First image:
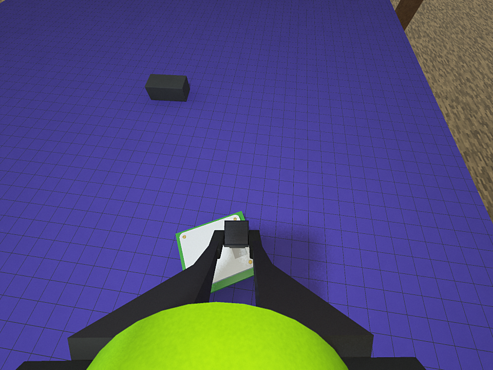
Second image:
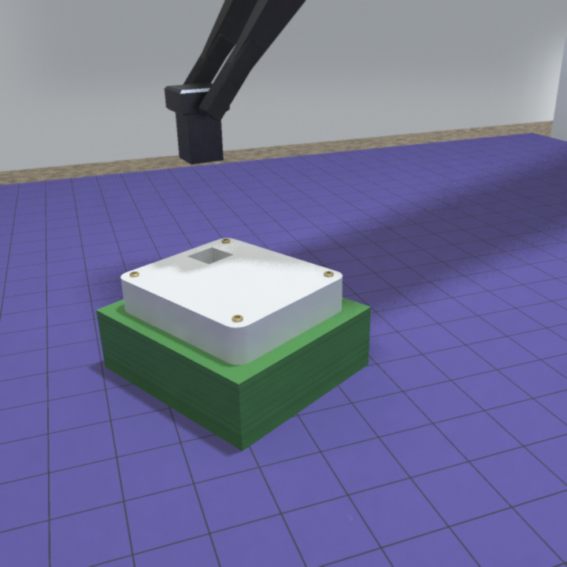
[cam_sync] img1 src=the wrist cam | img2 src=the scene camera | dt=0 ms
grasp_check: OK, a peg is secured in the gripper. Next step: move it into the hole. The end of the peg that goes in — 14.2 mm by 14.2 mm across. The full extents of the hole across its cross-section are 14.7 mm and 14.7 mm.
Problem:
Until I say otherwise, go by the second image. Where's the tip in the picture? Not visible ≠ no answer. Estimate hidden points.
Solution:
[201, 159]
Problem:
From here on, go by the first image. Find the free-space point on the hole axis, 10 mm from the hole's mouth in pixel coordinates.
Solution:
[239, 248]
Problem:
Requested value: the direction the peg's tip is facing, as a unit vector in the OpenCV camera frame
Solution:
[-0.01, 0.47, 0.88]
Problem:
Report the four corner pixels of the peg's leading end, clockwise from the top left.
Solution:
[230, 232], [245, 232], [245, 248], [229, 248]
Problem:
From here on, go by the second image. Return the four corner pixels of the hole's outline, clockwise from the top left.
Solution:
[187, 256], [211, 247], [233, 254], [209, 264]
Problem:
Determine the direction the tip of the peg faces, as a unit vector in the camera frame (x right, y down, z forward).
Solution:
[0.02, 0.92, 0.40]
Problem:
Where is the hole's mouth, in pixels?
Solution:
[210, 255]
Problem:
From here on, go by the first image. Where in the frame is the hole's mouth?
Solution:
[239, 250]
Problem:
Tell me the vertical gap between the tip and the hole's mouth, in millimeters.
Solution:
43 mm
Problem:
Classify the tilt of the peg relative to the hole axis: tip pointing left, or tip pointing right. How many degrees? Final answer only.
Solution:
0°
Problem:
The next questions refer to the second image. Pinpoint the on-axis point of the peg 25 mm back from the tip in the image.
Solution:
[196, 97]
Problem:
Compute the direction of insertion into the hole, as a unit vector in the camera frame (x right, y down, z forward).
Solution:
[0.02, 0.92, 0.40]
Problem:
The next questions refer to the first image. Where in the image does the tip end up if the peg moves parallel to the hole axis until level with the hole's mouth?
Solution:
[238, 248]
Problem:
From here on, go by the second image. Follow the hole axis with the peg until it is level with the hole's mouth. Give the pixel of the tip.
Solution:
[208, 256]
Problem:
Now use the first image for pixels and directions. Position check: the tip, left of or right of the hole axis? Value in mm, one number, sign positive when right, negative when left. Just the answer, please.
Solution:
-1
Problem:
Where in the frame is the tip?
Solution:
[237, 240]
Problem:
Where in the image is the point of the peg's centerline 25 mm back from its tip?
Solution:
[236, 233]
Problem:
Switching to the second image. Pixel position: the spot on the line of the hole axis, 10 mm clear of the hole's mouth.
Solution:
[208, 234]
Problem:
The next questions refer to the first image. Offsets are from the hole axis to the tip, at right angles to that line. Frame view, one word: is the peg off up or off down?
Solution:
up
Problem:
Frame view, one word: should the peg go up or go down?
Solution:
down
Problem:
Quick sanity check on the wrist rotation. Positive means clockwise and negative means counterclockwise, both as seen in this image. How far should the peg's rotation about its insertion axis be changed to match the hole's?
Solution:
-20°
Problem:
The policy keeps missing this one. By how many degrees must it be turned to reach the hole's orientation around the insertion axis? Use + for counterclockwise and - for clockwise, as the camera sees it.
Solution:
20°
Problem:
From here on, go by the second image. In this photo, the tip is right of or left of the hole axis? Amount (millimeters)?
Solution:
left, 1 mm
